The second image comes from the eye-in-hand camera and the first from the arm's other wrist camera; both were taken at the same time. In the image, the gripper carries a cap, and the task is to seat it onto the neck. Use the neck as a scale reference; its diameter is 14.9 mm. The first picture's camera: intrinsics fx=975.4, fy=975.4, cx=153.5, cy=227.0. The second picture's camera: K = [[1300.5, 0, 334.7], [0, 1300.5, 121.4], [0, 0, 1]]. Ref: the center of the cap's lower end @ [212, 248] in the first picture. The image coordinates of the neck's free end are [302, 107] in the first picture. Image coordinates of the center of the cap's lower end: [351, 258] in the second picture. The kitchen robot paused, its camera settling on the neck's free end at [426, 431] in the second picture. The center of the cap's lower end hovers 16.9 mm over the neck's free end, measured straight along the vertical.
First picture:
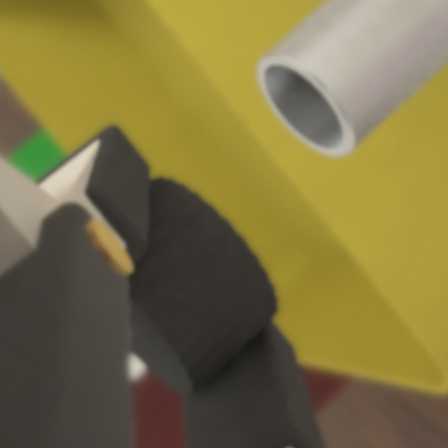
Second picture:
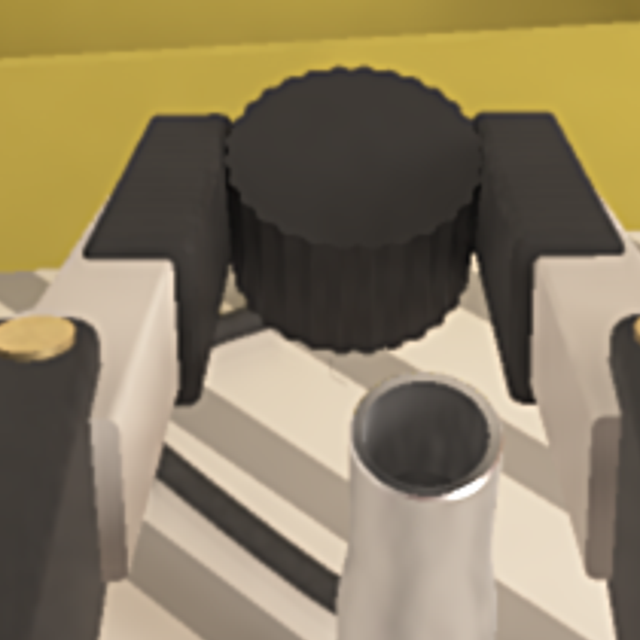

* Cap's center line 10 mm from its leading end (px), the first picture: [150, 302]
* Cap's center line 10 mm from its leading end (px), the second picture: [353, 181]
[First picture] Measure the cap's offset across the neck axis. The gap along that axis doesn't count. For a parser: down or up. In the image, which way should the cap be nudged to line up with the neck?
up
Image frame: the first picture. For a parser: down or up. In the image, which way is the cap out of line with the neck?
down
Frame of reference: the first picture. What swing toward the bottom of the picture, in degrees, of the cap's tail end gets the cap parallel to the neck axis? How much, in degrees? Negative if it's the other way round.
1
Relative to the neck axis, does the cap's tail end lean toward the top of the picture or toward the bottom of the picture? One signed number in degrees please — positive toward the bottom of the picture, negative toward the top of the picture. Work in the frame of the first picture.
-1
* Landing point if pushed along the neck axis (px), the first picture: [309, 158]
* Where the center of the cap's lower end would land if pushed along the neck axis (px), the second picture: [352, 374]
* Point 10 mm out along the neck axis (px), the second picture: [429, 365]
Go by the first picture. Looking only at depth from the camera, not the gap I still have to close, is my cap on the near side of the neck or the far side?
It's on the far side.
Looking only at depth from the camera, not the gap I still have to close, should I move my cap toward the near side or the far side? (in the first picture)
Toward the near side.
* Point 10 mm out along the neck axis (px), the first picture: [241, 162]
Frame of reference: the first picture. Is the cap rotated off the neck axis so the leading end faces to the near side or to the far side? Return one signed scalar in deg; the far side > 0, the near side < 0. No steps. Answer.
3
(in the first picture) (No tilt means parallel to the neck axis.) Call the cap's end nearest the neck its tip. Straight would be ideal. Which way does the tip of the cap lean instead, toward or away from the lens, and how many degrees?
Away from the lens, 3°
